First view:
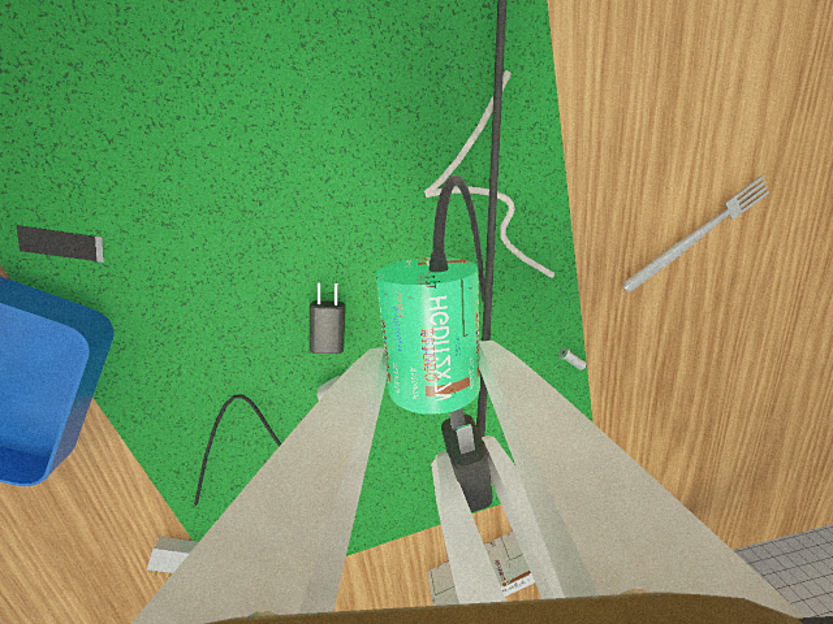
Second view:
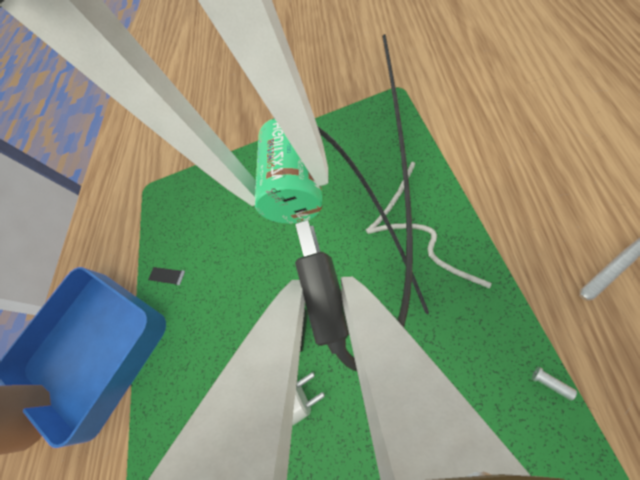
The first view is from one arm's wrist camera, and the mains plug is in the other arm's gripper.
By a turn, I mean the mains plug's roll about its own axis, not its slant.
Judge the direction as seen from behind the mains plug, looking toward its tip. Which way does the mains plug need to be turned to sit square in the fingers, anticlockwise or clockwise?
clockwise

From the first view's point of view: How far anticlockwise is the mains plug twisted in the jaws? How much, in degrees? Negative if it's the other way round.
-10

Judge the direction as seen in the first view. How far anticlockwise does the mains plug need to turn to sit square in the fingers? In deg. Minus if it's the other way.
10

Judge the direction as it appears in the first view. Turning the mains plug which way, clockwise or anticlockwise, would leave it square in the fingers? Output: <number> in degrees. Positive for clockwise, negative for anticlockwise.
-10
